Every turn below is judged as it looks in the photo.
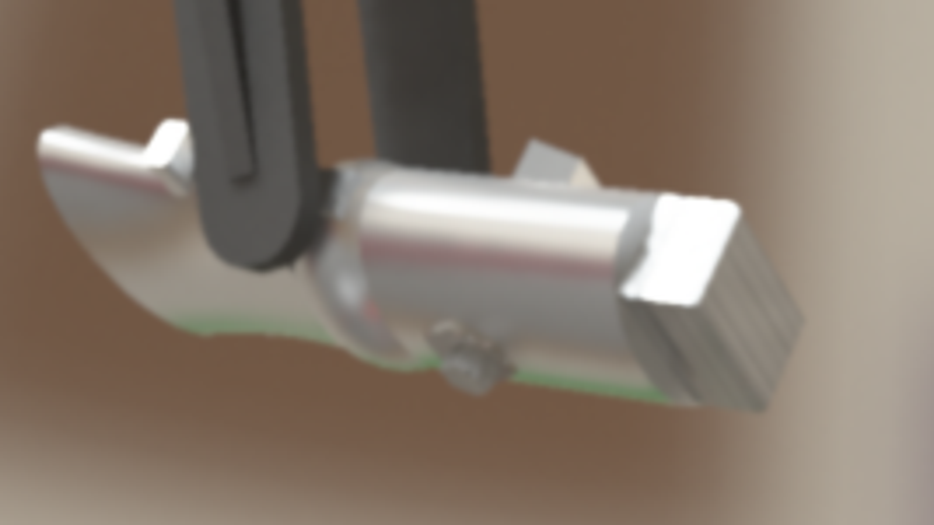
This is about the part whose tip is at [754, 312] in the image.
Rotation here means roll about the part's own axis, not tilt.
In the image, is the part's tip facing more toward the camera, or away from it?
Toward

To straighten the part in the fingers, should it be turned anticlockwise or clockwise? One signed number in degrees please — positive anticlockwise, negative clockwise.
+27
